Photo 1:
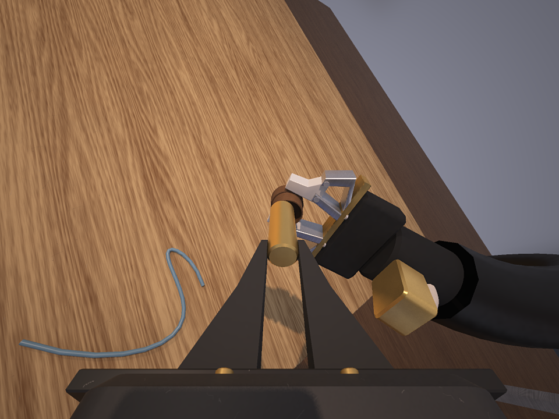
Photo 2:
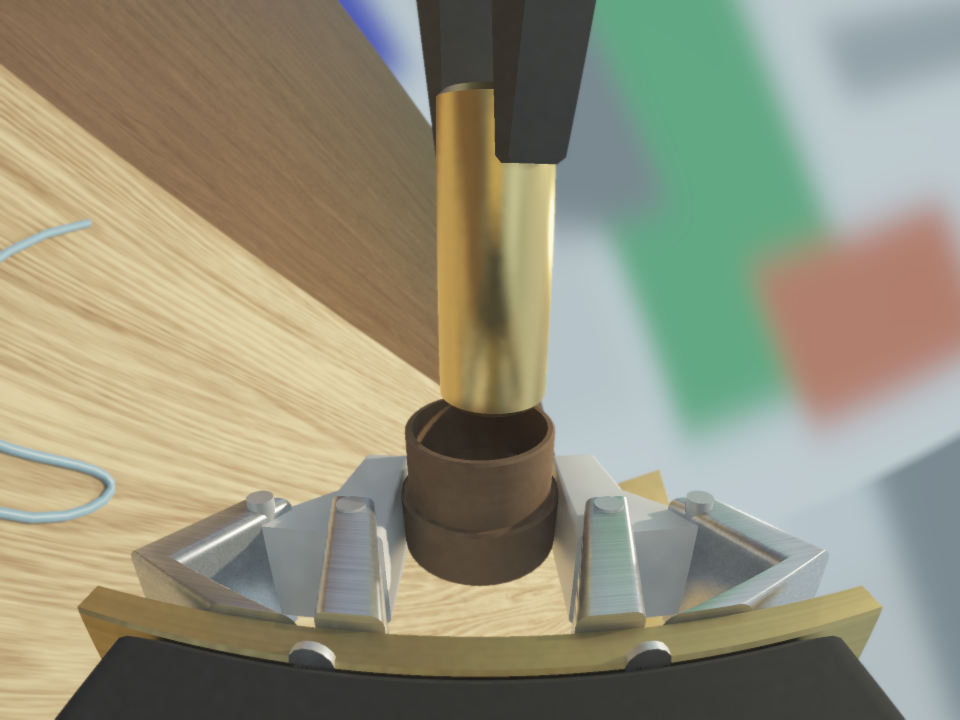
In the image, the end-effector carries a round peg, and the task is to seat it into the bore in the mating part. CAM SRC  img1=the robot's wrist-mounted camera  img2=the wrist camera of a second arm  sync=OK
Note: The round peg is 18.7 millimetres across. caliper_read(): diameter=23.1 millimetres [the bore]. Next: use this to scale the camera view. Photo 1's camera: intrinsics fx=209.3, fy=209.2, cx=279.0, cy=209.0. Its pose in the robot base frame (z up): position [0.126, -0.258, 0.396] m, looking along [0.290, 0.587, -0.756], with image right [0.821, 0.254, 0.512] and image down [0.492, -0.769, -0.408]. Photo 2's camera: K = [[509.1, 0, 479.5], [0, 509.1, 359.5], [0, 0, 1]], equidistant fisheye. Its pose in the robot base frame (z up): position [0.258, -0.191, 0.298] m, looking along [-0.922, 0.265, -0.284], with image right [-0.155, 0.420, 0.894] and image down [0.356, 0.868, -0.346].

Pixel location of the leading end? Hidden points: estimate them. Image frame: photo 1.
(282,210)
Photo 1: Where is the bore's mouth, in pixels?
(287,213)
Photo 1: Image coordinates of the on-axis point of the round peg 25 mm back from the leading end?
(282,229)
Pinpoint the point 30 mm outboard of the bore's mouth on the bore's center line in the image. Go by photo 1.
(288,236)
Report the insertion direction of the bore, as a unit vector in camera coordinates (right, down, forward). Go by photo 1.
[0.01, -0.52, 0.85]
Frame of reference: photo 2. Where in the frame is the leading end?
(492,395)
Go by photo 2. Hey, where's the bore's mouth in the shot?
(480,424)
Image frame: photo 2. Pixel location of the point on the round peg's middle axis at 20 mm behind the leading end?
(494,286)
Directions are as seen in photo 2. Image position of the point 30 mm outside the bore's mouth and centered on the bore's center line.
(480,245)
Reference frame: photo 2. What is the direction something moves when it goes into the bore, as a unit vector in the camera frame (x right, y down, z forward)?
[0.00, 0.93, 0.36]
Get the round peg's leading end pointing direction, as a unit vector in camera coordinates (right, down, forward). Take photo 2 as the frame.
[-0.01, 0.93, 0.37]
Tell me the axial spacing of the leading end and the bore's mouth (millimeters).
2.5
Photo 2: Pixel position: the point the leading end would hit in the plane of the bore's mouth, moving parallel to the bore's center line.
(492,408)
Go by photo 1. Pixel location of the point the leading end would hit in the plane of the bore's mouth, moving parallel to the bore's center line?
(282,208)
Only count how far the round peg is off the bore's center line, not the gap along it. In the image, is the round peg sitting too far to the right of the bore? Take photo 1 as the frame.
No
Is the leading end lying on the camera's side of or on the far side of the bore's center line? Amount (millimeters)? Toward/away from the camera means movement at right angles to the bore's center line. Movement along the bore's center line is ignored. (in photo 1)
4.8 mm to the camera's side
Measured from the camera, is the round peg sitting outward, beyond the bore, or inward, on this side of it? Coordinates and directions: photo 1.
Inward
